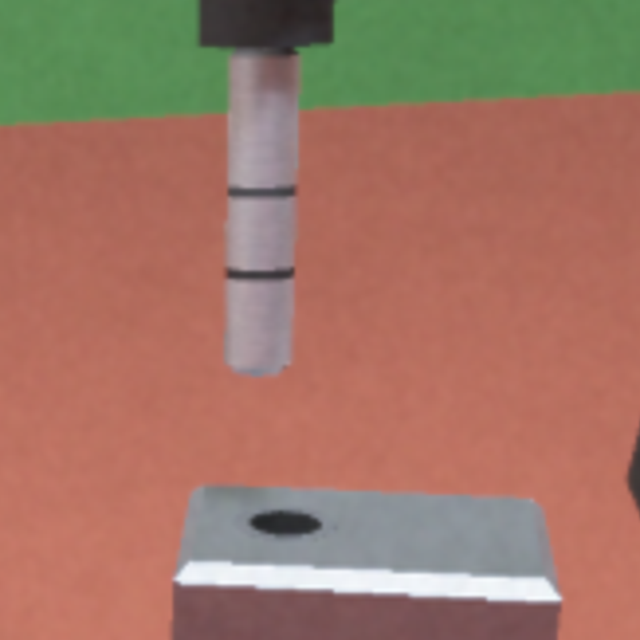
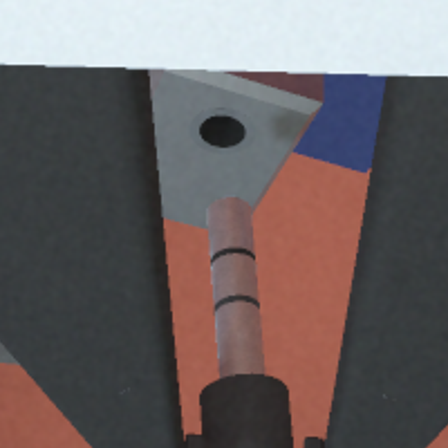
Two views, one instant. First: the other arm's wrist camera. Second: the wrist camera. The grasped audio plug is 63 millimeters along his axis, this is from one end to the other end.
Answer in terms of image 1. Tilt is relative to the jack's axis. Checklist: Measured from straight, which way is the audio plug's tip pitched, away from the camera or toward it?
The tip is pitched 6° toward the camera.

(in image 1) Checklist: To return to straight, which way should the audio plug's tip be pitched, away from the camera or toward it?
The tip should be pitched 6° away from the camera.

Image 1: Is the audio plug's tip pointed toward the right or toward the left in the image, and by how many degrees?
Toward the right, 2°

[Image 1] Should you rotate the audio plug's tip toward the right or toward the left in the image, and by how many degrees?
Toward the left, 2°

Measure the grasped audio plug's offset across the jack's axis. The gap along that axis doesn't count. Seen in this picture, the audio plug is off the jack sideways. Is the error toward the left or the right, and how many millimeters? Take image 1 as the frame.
Toward the left, 3.3 mm

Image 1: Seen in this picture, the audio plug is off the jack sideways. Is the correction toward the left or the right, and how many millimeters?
Toward the right, 3.3 mm
